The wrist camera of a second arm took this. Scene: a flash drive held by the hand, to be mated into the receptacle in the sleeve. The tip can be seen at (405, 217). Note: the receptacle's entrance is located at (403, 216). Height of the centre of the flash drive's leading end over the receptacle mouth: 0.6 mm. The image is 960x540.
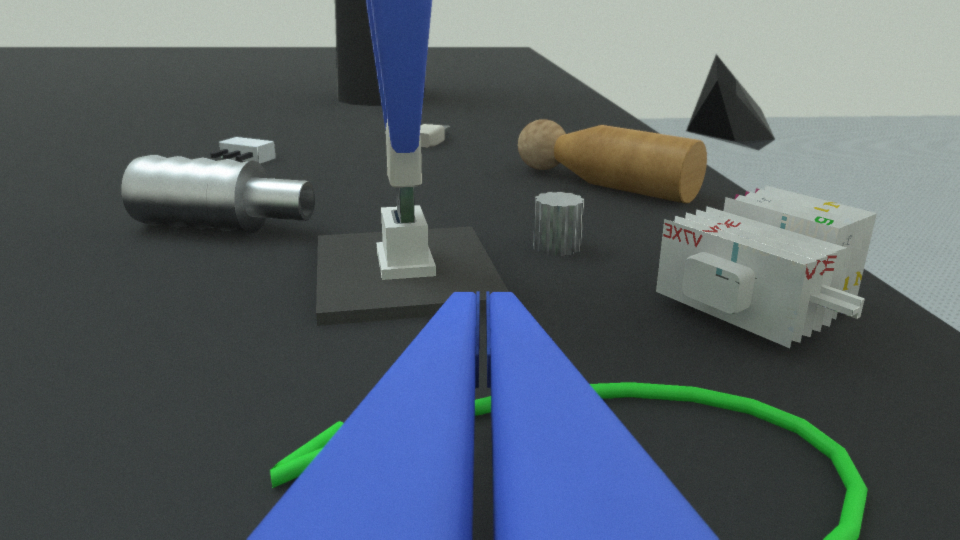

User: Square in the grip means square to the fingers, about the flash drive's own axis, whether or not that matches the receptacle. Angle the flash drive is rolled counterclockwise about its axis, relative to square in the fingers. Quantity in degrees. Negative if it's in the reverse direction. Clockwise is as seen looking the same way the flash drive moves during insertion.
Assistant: 0

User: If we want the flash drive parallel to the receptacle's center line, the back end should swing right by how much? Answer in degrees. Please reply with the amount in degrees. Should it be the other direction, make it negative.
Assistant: 0

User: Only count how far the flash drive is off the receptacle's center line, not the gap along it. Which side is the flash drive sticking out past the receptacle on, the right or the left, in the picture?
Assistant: right

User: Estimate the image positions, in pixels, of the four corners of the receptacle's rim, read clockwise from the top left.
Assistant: (393, 210), (409, 209), (414, 222), (397, 223)

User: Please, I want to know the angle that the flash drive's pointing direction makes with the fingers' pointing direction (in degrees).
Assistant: 0

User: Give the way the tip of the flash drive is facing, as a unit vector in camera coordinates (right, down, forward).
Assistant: [-0.01, 0.91, 0.41]

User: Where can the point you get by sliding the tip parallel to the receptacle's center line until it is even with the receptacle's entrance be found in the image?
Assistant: (405, 218)

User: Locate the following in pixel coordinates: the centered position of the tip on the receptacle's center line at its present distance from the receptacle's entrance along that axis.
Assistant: (403, 214)
